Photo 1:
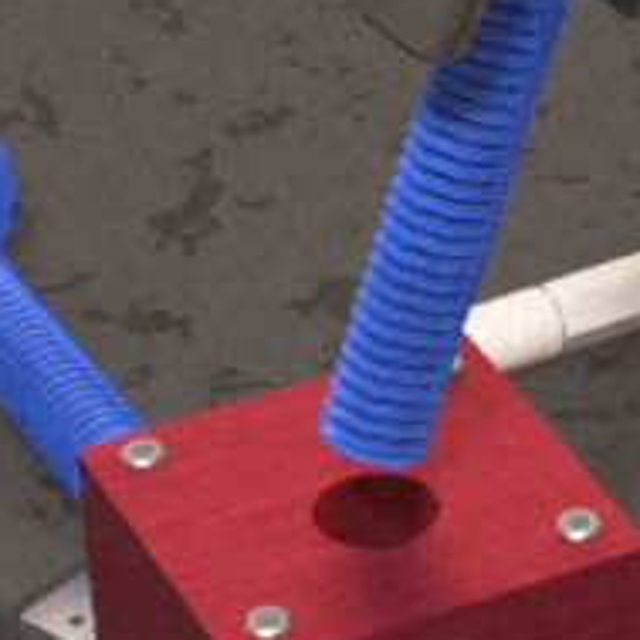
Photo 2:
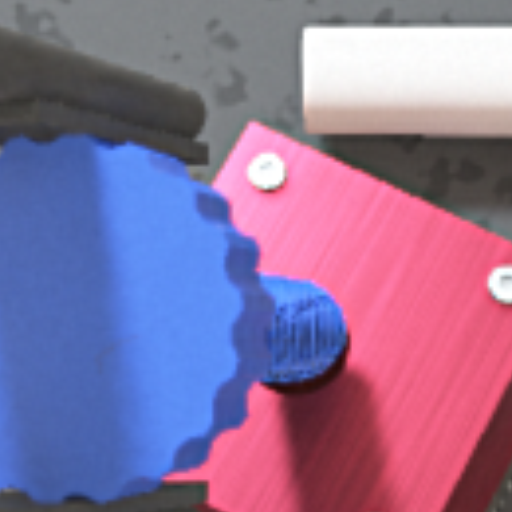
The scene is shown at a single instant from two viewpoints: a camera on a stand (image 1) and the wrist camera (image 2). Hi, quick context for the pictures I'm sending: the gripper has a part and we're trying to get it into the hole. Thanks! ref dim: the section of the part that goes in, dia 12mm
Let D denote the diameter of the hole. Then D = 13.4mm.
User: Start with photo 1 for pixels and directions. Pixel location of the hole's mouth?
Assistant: (375,510)
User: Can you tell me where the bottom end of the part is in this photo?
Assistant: (370,442)
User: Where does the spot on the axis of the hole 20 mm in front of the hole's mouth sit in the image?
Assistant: (365,351)
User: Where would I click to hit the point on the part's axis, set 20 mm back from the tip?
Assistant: (423,273)
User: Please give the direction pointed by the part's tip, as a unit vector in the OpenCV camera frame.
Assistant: [-0.28, 0.89, 0.36]
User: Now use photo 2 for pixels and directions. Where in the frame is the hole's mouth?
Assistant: (295,343)
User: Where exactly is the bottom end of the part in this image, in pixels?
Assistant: (297,329)
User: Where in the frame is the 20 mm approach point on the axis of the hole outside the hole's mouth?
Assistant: (279,284)
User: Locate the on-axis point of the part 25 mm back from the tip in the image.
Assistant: (238,326)
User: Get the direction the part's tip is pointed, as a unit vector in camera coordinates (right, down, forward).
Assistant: [0.18, 0.00, 0.98]
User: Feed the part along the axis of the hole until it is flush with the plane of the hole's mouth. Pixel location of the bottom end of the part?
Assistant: (303,350)
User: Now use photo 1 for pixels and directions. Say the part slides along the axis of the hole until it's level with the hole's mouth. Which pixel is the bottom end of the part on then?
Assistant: (374,502)
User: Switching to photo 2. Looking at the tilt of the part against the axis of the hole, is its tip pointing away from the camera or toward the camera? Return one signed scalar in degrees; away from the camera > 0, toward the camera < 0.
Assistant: 15.8
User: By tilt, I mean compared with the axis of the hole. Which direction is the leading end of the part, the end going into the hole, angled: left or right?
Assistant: right
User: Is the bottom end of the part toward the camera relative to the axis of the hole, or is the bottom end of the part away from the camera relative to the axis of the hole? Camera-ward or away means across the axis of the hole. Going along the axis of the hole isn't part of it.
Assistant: toward
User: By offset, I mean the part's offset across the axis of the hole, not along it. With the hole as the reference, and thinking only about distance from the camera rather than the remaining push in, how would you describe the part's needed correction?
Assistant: Further from the camera
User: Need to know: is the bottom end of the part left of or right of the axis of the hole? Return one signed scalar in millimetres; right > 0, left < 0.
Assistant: 0.7
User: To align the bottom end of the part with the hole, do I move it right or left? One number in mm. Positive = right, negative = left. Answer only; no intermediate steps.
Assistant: -0.7
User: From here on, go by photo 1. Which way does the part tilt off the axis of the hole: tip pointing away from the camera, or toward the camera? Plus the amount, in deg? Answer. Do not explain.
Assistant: 8.3° toward
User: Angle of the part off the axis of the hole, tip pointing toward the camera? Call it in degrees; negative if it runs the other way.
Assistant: 8.3
